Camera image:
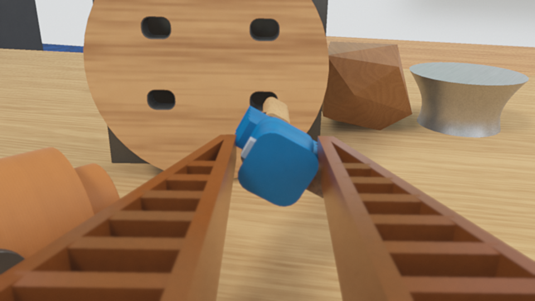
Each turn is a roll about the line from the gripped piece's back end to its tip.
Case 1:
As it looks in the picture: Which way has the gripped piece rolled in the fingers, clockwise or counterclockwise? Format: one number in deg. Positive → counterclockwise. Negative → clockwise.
-29
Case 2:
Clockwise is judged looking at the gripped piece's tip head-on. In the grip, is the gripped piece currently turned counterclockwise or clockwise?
counterclockwise
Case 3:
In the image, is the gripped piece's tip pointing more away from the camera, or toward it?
away
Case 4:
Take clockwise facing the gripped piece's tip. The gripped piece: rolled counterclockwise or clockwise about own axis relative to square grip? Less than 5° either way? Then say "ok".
counterclockwise
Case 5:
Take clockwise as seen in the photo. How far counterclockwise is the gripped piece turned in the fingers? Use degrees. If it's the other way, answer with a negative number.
-29
